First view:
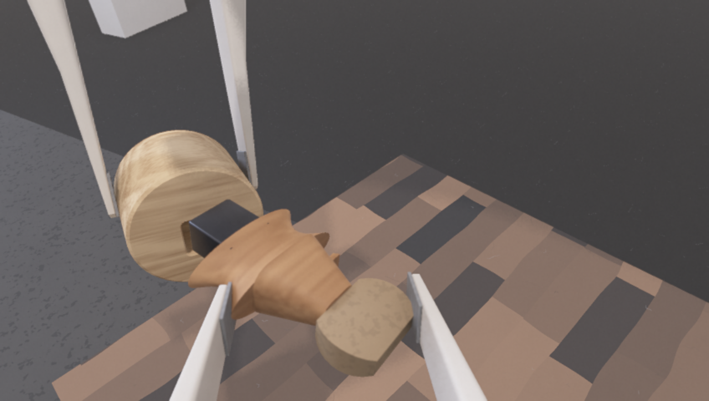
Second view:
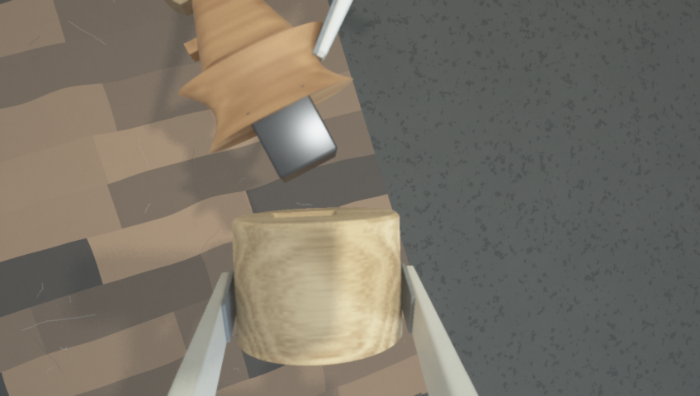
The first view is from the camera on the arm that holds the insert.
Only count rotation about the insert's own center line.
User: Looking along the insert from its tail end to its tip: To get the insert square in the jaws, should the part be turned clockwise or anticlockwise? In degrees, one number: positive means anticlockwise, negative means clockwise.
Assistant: 9
